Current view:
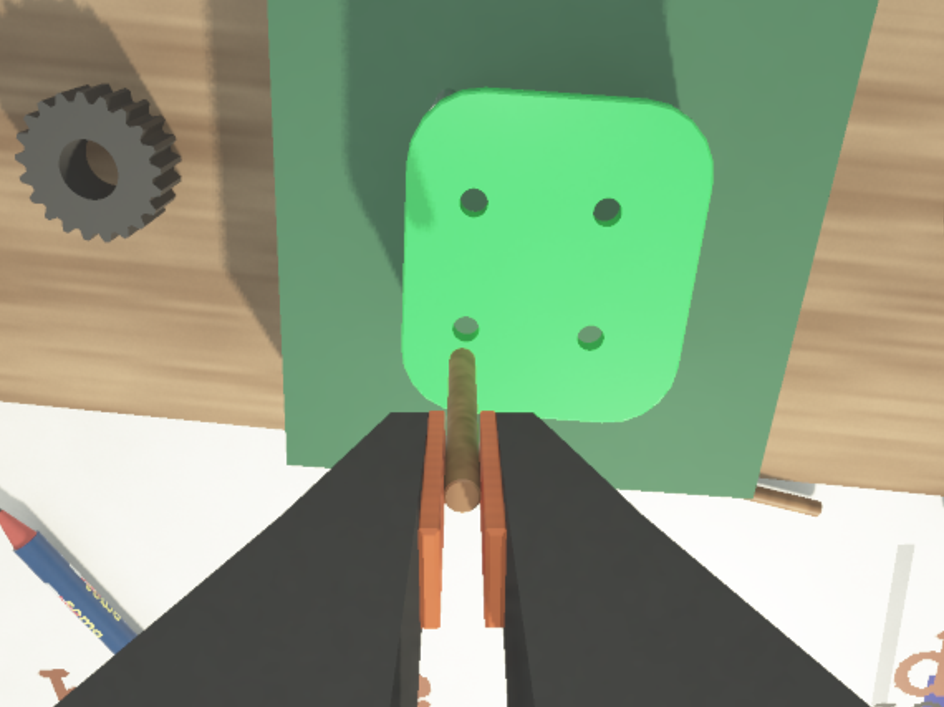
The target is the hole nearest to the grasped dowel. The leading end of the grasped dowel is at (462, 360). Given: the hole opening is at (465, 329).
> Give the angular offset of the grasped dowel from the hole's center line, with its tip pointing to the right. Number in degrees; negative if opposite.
-2
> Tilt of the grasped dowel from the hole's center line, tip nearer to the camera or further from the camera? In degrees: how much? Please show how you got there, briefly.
If it were straight, the grasped dowel would be seen about 23° from end-on
It's seen about 18° from end-on
Its tail end leans 23 - 18 = 5° nearer to the camera, so its tip points further from the camera
=> further, 5 deg
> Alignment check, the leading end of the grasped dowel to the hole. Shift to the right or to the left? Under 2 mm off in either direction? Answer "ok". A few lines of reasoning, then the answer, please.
Tip at (462, 360), hole at (465, 329)
Gap along the axis ≈ 14.4 mm
Pushed straight in, it lands at (465, 329)
Its miss has a component of 0.1 px to the right
Scale that way ≈ 5.39 px/mm
Offset = 0.1 / 5.39 = 0.0 mm
=> ok
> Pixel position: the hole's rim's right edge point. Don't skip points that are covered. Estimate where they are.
(479, 330)
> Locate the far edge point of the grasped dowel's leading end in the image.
(460, 372)
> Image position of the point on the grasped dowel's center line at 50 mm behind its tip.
(462, 487)
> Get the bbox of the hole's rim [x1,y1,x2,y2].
[452, 316, 479, 341]
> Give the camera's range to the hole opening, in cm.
17.1 cm
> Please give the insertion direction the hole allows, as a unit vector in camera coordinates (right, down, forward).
[0.04, -0.49, 0.87]
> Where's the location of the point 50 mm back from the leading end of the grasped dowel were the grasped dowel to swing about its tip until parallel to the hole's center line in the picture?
(443, 517)
